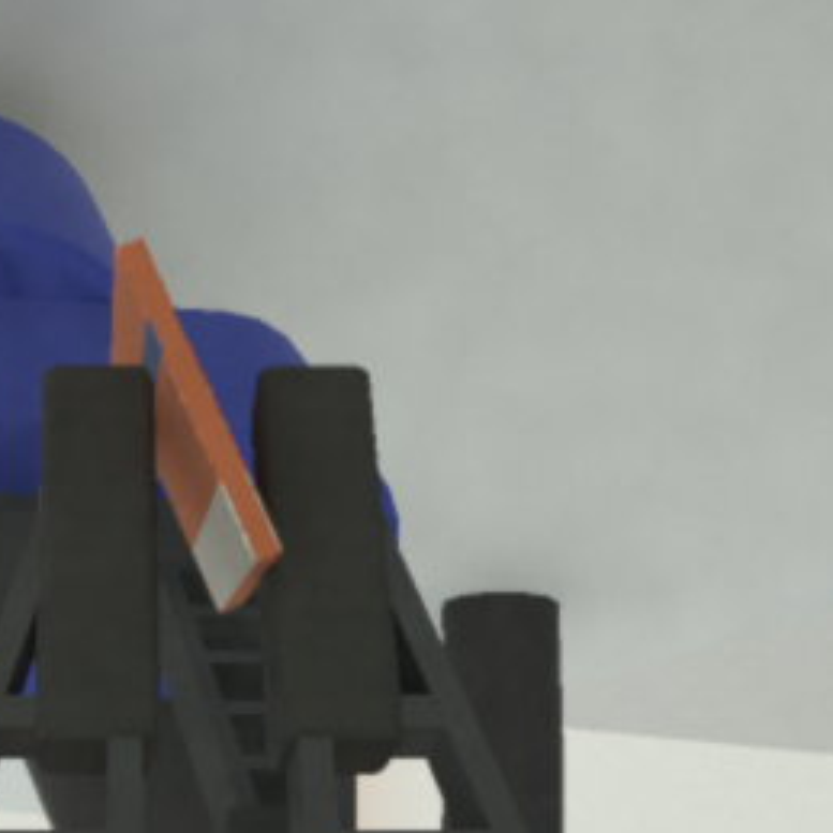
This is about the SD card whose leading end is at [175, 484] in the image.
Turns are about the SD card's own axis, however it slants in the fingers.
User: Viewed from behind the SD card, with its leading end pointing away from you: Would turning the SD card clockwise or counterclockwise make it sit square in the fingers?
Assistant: clockwise
